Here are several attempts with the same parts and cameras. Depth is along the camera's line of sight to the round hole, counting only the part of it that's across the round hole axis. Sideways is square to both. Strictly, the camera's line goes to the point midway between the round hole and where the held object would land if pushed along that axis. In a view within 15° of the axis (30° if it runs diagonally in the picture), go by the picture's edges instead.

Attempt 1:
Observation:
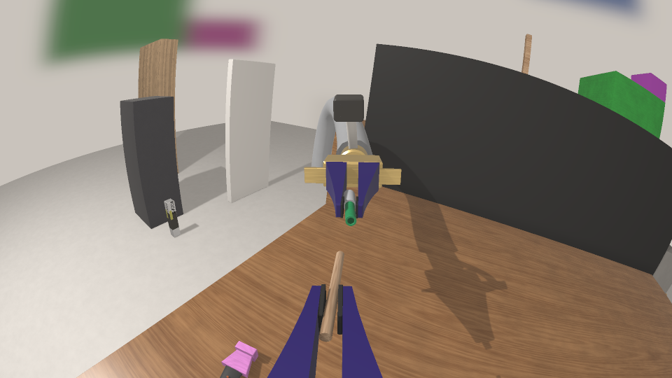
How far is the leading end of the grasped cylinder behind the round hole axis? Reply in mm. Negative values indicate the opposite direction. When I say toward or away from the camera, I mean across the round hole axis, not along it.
-0.4
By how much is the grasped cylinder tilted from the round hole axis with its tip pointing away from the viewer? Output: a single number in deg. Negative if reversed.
5
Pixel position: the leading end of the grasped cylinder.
(340,254)
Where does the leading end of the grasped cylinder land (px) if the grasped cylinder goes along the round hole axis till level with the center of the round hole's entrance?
(340,220)
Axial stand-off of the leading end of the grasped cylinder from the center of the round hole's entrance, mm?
47.0 mm

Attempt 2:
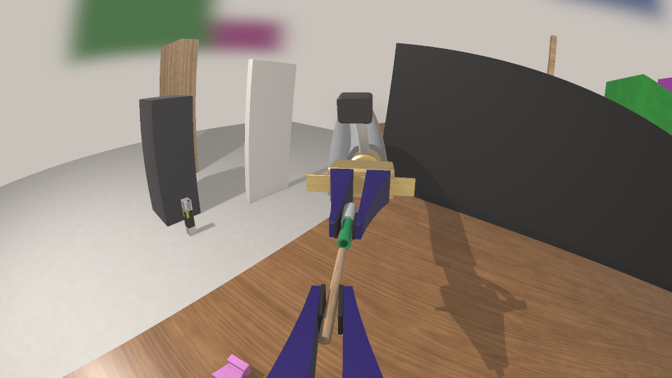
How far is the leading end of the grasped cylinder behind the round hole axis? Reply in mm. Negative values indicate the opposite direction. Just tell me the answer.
-1.6
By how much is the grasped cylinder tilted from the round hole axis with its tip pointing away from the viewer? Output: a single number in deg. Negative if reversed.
1
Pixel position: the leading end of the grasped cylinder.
(342,251)
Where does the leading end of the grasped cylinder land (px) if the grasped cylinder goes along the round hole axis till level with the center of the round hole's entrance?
(344,241)
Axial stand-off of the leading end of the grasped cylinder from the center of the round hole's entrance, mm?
11.1 mm

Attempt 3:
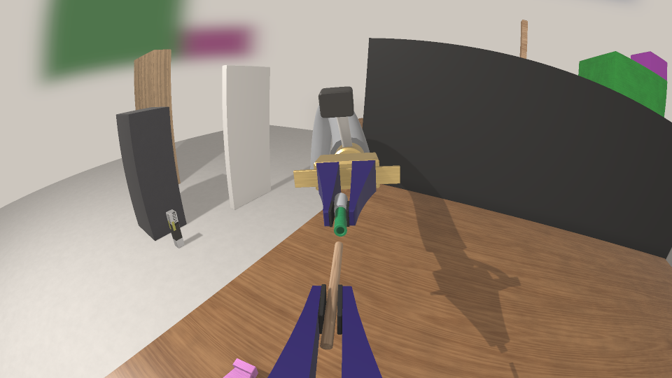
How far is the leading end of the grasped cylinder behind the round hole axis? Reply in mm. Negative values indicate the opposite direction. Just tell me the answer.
-1.0
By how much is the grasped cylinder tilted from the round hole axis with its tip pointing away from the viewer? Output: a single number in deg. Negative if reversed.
-5
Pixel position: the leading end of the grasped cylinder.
(339,245)
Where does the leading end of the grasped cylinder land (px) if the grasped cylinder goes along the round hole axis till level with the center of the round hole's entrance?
(339,229)
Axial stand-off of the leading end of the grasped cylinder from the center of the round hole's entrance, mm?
19.6 mm

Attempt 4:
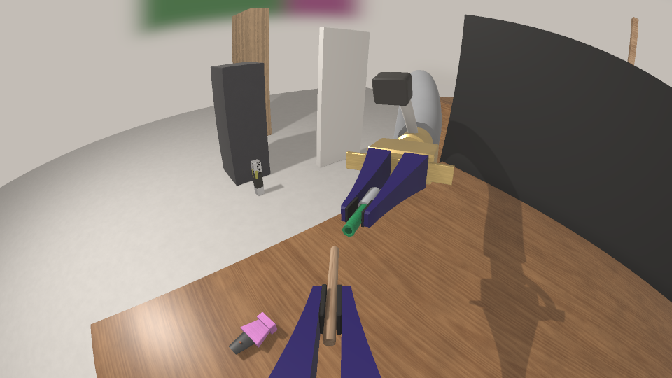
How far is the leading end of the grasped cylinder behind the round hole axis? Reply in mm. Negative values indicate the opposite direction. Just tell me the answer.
-0.1
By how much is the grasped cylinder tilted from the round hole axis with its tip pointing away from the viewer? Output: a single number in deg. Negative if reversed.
18
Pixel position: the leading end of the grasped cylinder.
(334,249)
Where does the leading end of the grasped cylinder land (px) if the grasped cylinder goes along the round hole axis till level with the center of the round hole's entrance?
(348,231)
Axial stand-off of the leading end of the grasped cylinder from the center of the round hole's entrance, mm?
20.7 mm

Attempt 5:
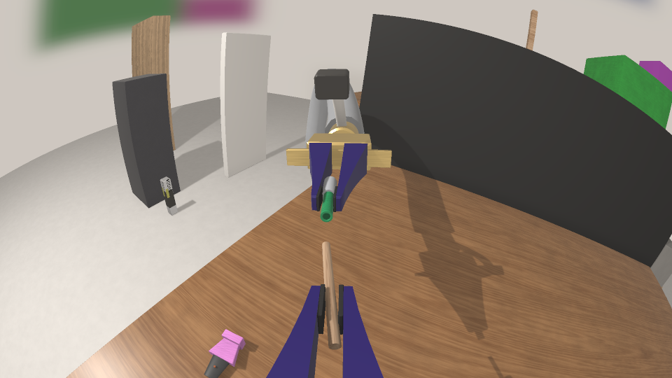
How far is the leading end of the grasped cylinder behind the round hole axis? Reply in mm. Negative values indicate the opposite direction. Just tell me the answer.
0.9
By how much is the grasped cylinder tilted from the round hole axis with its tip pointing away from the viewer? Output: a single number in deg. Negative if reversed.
2
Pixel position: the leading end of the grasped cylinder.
(326,244)
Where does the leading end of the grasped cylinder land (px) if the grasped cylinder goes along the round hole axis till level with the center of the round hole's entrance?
(328,218)
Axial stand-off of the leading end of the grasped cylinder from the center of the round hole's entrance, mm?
29.7 mm

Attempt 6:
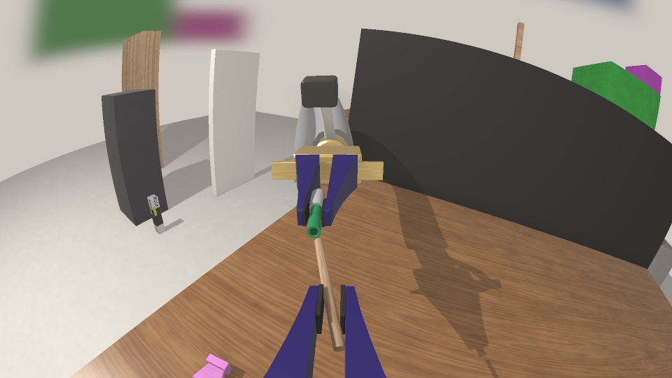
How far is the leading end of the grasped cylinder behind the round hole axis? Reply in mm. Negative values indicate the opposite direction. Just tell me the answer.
0.8
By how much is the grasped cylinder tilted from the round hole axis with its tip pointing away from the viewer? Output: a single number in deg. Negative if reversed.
-6
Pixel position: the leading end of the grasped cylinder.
(318,241)
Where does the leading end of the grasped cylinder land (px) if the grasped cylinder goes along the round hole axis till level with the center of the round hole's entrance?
(319,233)
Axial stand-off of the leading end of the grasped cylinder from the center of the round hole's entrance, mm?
8.6 mm

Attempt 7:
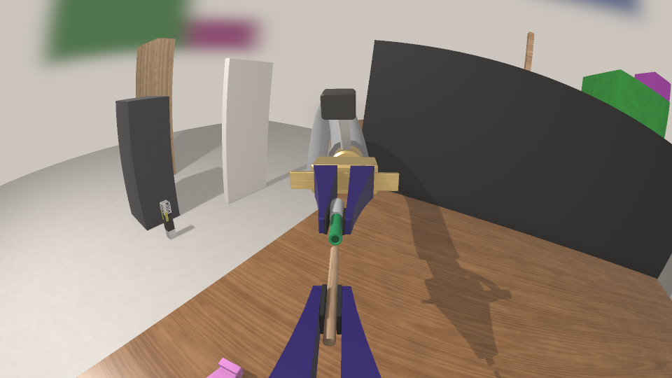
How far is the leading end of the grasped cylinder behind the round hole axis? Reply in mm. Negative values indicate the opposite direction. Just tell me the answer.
0.0
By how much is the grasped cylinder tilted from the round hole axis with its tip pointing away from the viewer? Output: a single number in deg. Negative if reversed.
0
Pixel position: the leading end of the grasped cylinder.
(334,249)
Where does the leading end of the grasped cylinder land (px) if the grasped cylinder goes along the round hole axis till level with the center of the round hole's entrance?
(335,239)
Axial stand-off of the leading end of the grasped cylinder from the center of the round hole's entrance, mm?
11.9 mm
